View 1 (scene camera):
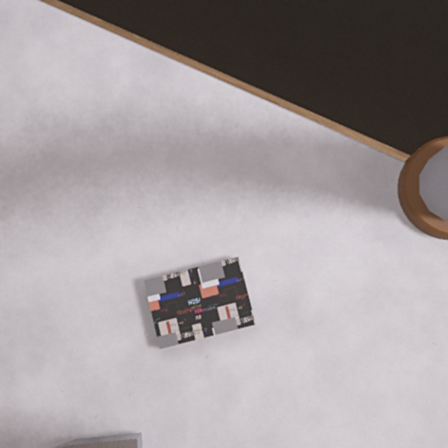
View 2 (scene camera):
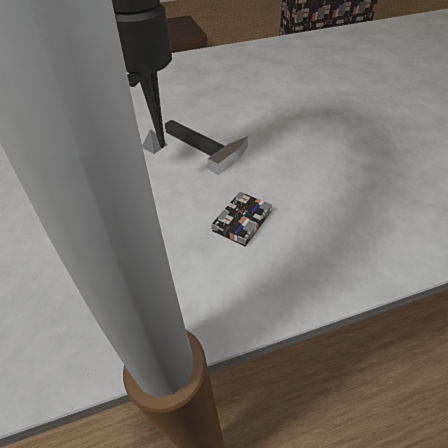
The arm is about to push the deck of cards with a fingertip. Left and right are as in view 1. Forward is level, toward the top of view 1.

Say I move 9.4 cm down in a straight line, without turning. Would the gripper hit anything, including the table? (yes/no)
yes
